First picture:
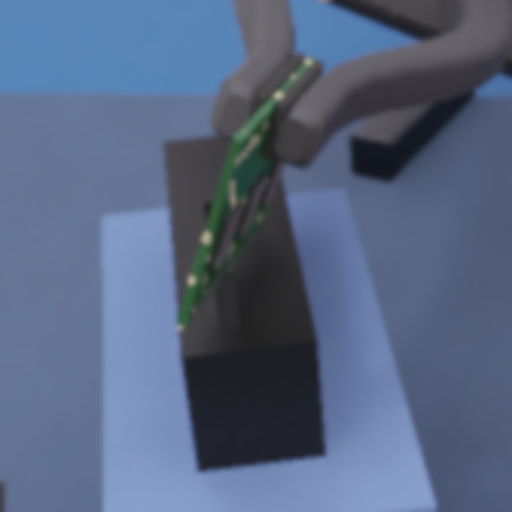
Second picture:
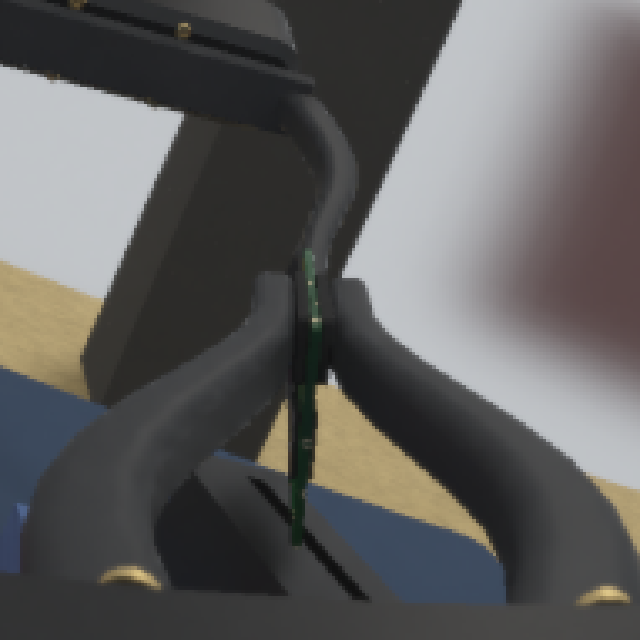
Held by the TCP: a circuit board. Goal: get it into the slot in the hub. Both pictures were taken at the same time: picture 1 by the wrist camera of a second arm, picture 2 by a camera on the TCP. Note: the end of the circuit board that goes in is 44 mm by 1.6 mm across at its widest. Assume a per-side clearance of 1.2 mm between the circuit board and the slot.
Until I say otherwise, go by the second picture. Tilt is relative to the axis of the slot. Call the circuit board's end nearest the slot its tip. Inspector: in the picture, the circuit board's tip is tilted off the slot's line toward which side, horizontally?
Right

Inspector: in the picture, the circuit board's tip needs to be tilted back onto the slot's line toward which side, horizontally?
Left

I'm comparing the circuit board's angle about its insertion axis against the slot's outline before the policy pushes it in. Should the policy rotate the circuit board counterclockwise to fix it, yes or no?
Yes.

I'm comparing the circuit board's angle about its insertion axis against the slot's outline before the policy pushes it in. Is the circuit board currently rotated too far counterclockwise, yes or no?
No.

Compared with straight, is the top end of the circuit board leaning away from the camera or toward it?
Toward

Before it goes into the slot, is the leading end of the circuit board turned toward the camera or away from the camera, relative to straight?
away

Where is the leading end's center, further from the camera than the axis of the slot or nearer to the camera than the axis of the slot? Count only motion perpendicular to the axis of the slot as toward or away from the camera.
Further
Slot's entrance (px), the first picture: (221, 261)
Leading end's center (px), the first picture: (221, 274)
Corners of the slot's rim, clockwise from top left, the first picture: (204, 203), (223, 200), (242, 329), (219, 331)
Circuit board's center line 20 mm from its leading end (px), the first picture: (251, 179)
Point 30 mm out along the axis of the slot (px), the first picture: (204, 117)
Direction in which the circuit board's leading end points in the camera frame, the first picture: [-0.29, 0.78, 0.56]
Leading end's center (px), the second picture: (293, 485)
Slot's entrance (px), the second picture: (309, 540)
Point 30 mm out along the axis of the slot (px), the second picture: (386, 378)
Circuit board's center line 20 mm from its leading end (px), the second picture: (303, 378)
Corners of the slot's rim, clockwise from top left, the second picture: (245, 475), (264, 480), (385, 616), (364, 612)
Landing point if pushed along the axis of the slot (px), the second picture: (282, 508)
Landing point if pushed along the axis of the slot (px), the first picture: (223, 295)

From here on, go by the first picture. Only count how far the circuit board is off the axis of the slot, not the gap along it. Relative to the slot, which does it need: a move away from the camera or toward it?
away

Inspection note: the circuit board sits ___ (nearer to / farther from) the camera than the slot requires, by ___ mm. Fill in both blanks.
Nearer to, 12 mm
